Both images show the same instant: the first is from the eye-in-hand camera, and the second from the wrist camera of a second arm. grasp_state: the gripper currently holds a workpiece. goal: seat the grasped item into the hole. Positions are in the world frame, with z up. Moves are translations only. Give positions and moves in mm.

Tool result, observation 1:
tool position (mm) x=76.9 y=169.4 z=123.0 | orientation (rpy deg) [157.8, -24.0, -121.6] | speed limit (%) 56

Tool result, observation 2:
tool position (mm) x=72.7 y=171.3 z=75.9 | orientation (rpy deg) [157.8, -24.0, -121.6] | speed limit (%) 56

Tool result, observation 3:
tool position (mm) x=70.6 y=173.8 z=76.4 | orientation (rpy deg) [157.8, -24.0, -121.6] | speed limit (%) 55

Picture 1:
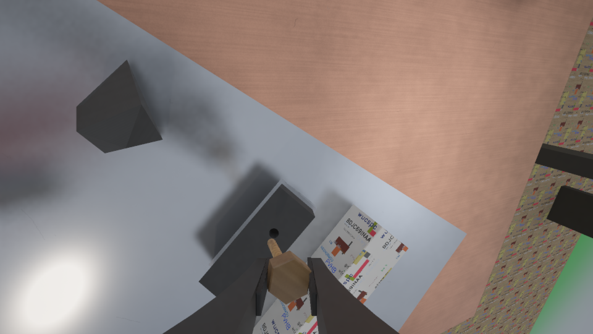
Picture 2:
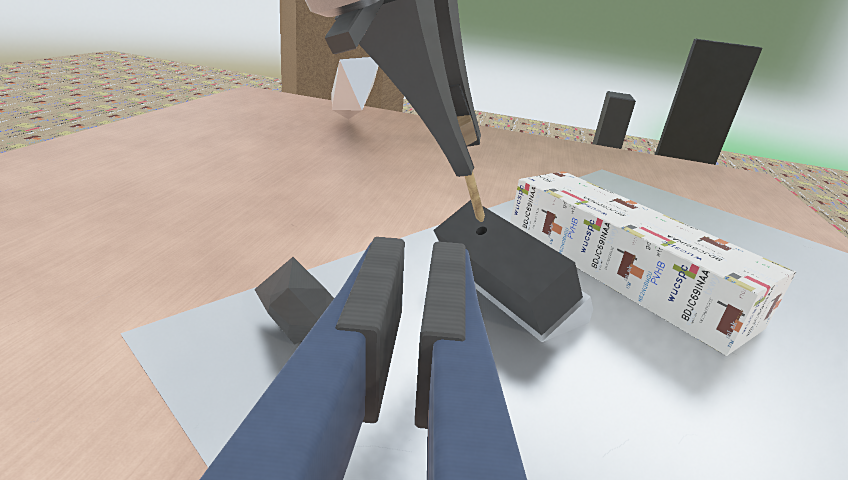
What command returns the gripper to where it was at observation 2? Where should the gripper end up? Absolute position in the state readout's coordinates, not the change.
x=72.7 y=171.3 z=75.9

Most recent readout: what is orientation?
[157.8, -24.0, -121.6]
